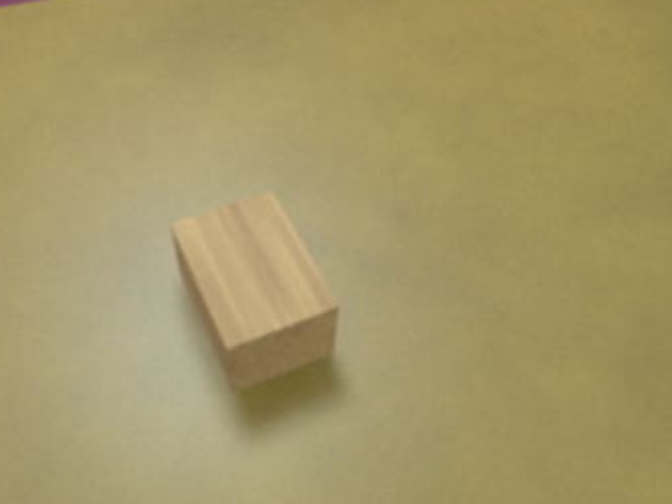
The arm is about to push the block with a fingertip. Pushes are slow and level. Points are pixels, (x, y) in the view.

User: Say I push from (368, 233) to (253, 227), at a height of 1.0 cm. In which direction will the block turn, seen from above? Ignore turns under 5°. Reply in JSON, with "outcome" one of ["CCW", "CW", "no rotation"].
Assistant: {"outcome": "CCW"}
